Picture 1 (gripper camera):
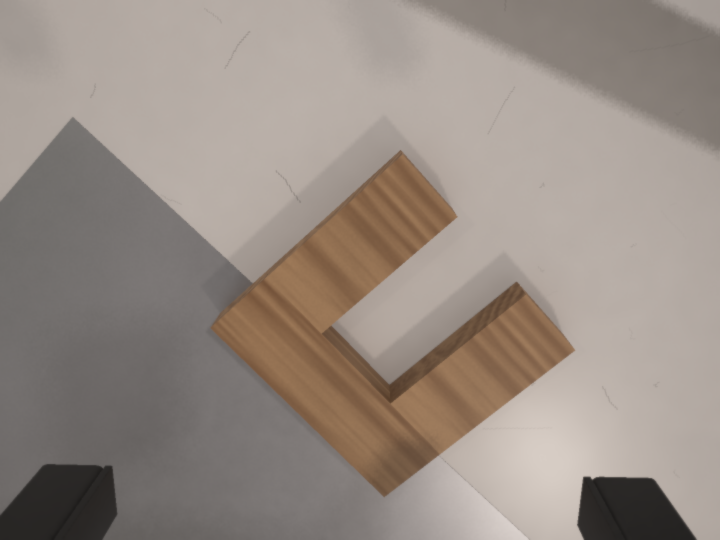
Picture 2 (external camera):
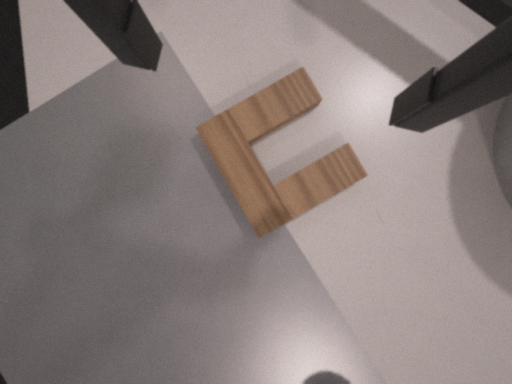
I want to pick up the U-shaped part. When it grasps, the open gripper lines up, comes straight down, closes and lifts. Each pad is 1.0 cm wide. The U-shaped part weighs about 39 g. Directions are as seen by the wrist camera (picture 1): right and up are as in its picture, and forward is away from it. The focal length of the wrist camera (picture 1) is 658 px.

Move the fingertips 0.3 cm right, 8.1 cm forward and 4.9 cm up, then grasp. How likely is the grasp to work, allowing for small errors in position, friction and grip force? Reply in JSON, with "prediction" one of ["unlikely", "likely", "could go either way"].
{"prediction": "could go either way"}

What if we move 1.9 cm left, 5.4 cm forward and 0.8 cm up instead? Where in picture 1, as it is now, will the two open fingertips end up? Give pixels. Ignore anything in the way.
(118, 392) and (438, 399)

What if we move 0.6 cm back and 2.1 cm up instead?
(102, 380) and (591, 391)
